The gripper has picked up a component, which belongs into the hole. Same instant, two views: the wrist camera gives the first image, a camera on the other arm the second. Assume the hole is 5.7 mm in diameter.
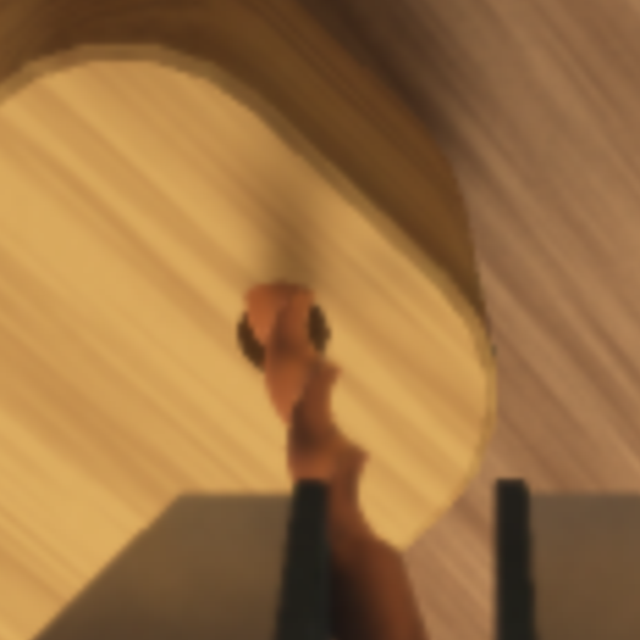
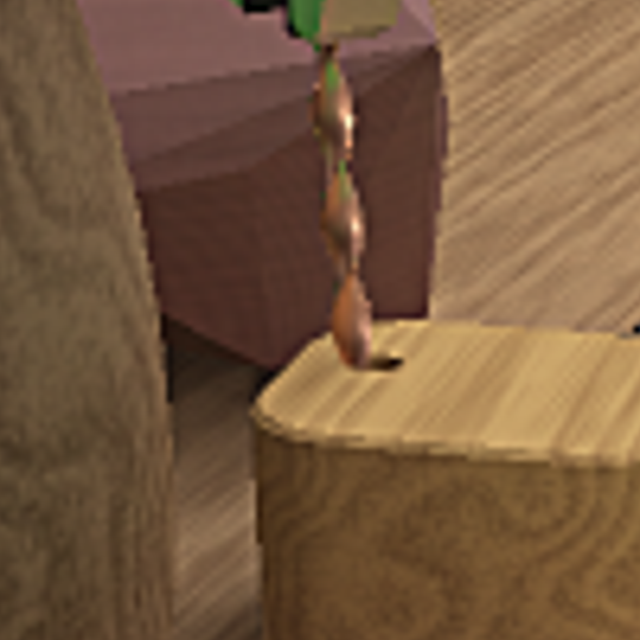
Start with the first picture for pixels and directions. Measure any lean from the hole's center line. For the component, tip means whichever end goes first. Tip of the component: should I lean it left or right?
Right.
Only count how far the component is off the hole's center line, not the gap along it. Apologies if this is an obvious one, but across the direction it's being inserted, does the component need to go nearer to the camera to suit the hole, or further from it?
further
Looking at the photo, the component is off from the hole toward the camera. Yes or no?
Yes
